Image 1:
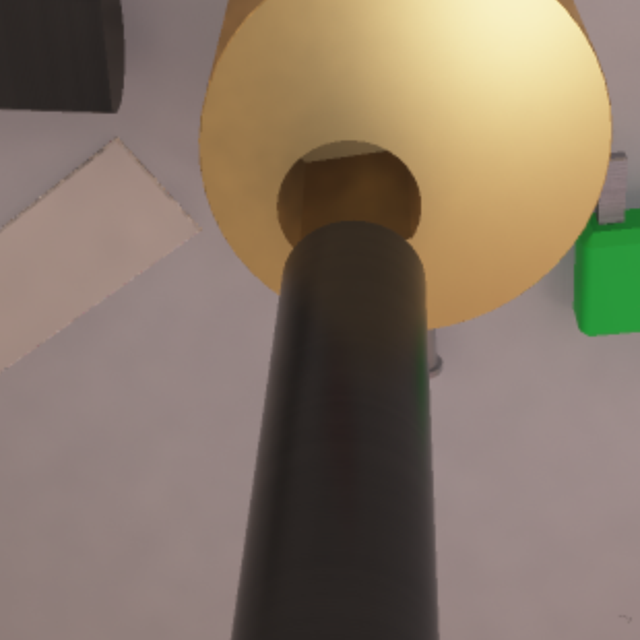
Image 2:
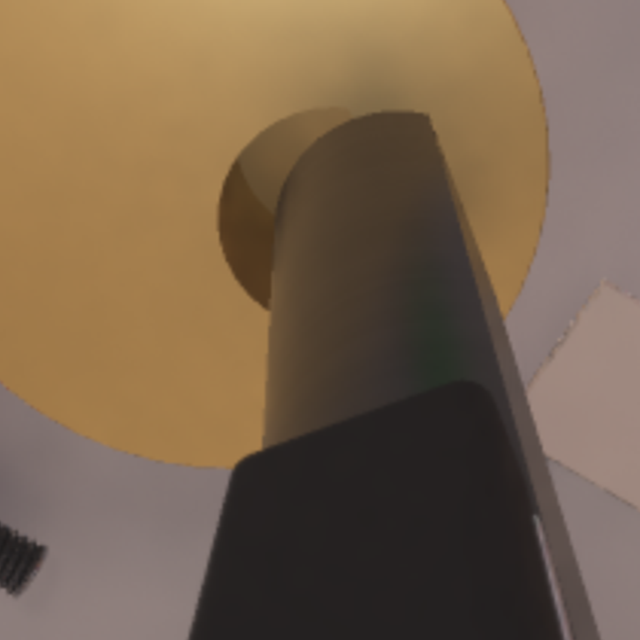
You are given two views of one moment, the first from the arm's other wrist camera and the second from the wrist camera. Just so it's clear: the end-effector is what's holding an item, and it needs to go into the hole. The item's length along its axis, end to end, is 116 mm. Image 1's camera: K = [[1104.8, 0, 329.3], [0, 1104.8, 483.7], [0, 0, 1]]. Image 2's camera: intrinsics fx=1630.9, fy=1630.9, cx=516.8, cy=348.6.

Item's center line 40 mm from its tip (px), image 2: [419, 362]
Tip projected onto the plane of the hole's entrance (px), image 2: [392, 193]
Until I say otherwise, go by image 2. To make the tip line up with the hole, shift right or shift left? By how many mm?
Left, 7.4 mm
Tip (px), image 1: [353, 285]
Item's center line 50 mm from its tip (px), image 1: [345, 448]
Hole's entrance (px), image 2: [336, 222]
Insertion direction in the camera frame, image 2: [-0.11, -0.36, 0.93]
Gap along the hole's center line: 16.1 mm
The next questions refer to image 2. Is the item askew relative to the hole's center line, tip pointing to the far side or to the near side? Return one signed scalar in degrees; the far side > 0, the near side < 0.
-1
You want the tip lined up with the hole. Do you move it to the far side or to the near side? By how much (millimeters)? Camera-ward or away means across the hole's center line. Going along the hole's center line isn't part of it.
Far side, 3.4 mm
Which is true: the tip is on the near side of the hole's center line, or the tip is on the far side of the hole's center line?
Near side
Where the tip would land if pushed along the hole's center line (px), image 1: [353, 244]
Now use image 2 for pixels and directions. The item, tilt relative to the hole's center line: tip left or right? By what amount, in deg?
Left, 1°
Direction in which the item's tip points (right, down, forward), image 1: [0.04, -0.67, 0.74]
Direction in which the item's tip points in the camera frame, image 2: [-0.12, -0.38, 0.92]
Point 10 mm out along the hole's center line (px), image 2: [336, 245]
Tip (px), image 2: [397, 230]
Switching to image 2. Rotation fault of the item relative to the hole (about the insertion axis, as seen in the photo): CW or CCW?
CW
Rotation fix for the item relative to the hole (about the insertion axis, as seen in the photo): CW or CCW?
CCW
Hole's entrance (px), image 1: [349, 209]
